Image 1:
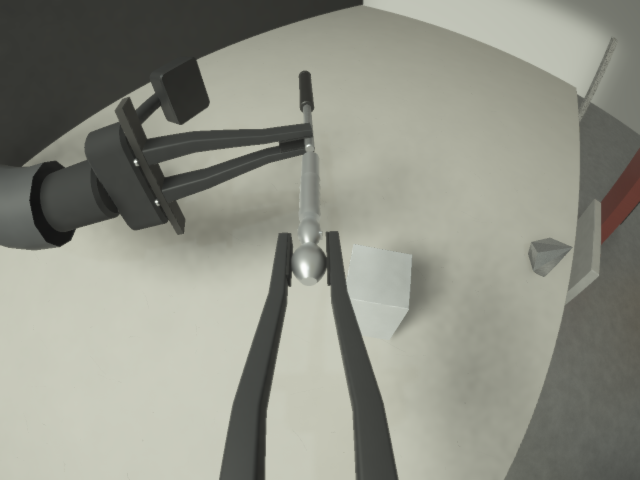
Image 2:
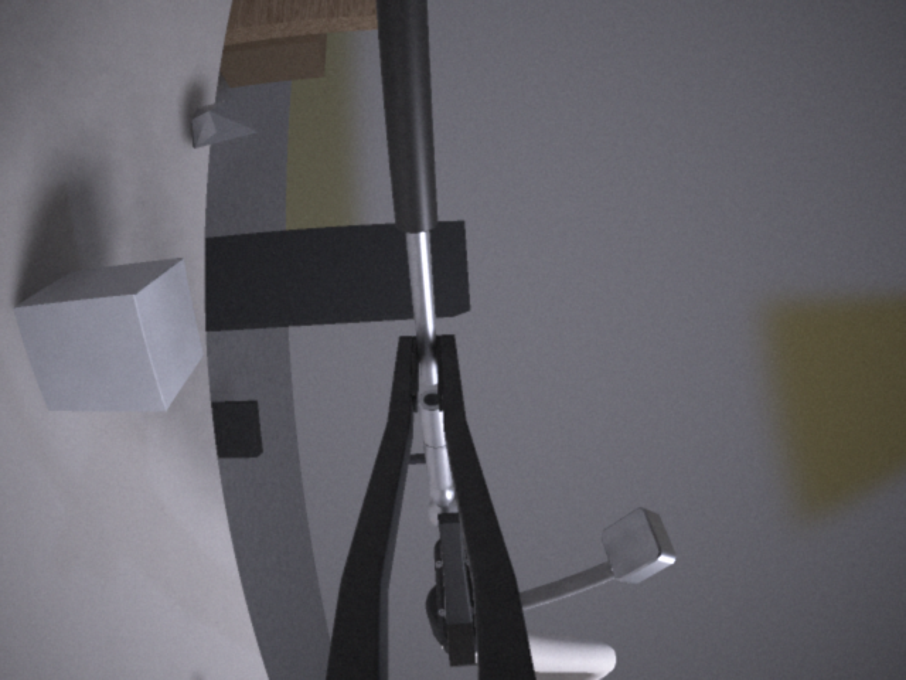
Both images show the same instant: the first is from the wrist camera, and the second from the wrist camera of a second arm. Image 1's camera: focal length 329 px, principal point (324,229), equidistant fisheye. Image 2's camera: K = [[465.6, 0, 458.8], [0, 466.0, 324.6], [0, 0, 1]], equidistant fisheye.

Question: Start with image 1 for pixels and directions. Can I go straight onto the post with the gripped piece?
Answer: Not yet. Swing the gripped piece's back end 3° right, pivoting on its leading end. Then push it straight on.
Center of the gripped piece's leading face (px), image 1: (310,158)
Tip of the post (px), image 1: (309,149)
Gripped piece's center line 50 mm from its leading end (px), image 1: (309,221)
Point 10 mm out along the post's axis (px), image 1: (310,158)
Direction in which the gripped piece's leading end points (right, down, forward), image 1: [-0.02, -0.74, 0.67]
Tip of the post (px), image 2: (430,379)
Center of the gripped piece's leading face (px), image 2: (432,399)
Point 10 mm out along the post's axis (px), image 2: (432,400)
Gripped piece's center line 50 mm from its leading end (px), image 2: (441,482)
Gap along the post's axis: 0.010 m
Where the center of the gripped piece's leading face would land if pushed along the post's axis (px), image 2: (430,379)
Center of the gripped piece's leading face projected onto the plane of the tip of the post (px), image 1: (309,149)
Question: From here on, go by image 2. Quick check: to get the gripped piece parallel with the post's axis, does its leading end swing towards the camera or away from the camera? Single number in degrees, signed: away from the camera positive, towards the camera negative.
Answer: -3
